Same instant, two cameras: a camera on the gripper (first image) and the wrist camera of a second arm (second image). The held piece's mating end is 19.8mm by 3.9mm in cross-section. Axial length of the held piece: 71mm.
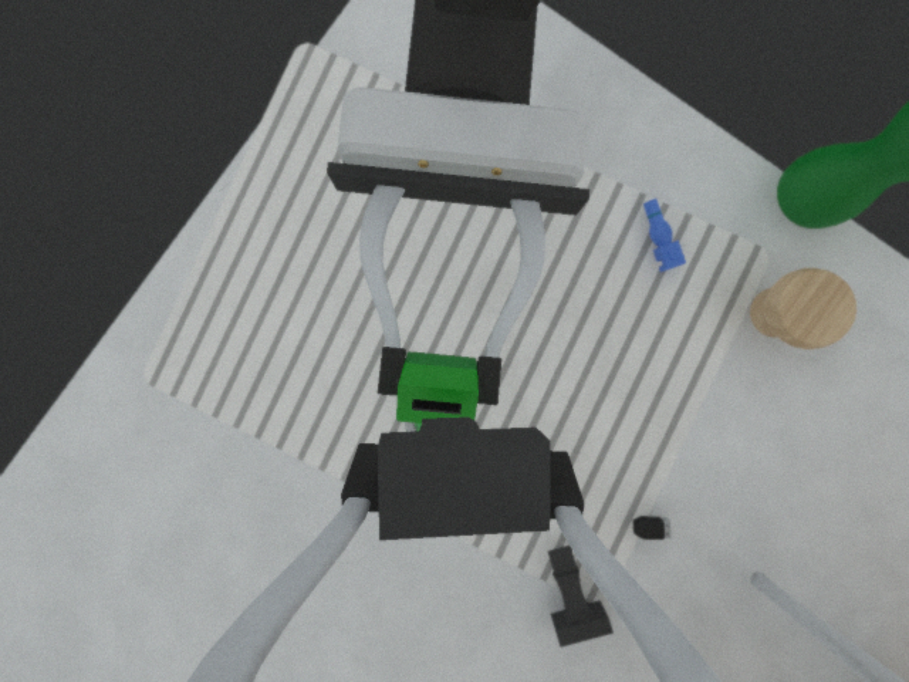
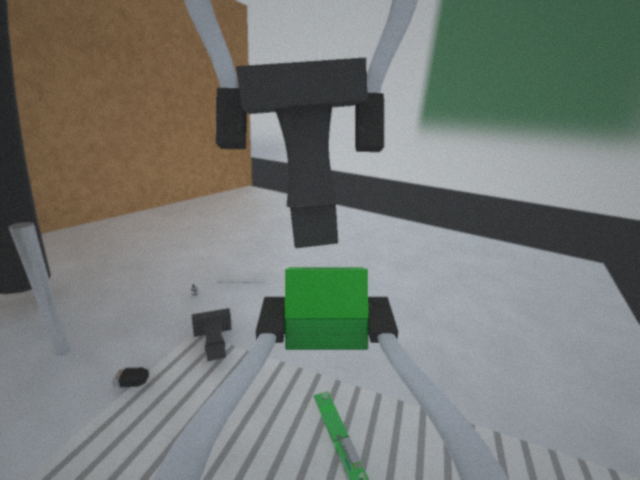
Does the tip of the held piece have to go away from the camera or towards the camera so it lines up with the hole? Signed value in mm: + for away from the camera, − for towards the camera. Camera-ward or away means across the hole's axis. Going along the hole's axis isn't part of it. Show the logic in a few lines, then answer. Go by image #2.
Image #2: tip at (316, 244), hole at (326, 268)
Image #1: tip at (445, 422), hole at (436, 406)
Let g be the gap along the axis, d the offset away from image #2's camera, and s the offset to the right in image #2
s ≈ -4.4 mm
In image #2 it looks 10.5 mm out along the axis: 1.0 g + 0.05 d = 10.5
In image #1 it looks 5.9 mm out along the axis: 0.54 g + 0.84 d + 0.01 s = 5.9
Solving: g = 10.5 mm, d = 0.3 mm
Final answer: -0.3
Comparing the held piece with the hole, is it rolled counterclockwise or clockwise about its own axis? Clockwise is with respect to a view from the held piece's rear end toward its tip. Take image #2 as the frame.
counterclockwise
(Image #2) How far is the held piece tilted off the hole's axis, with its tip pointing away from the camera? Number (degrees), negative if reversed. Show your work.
If it were straight, the held piece would be seen about 91° from end-on
It's seen about 71° from end-on
Its rear end leans 91 - 71 = 20° towards the camera, so its tip points away from the camera
Final answer: 20
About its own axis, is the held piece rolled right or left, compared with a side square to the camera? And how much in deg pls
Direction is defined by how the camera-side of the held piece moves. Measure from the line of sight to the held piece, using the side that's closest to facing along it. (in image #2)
right, 4 deg
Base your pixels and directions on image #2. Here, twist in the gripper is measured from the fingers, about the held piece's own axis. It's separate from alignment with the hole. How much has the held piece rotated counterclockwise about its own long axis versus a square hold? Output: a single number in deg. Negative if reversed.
3
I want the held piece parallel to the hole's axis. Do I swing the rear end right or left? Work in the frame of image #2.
right
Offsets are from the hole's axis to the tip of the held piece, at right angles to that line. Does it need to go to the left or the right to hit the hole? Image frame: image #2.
right
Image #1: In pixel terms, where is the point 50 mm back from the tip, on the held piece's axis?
(457, 462)
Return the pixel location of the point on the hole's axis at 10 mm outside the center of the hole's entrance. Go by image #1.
(435, 419)
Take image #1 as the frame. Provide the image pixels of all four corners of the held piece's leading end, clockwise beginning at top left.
(423, 418), (467, 417), (468, 425), (423, 427)
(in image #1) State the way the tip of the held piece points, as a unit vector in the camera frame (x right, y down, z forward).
[-0.09, -0.07, 0.99]
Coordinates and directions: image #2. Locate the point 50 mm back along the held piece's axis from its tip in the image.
(305, 127)
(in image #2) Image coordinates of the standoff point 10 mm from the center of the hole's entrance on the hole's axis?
(326, 245)
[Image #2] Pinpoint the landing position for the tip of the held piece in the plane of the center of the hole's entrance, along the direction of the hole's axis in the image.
(316, 268)
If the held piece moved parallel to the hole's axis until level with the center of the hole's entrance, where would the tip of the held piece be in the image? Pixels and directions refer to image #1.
(446, 408)
